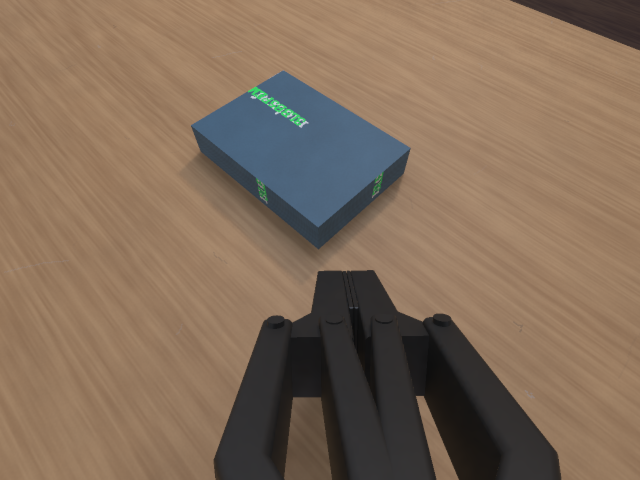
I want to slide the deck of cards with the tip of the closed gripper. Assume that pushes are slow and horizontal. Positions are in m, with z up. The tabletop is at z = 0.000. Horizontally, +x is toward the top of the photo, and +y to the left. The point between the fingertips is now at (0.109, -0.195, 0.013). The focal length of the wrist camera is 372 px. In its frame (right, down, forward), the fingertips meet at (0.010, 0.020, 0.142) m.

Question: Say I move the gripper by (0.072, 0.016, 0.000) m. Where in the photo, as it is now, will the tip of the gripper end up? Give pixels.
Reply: (308, 156)

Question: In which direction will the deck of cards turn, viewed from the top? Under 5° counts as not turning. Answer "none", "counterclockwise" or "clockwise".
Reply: none

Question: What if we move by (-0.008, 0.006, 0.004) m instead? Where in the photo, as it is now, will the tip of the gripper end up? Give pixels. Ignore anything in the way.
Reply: (331, 308)

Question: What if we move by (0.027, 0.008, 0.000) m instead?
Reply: (323, 234)
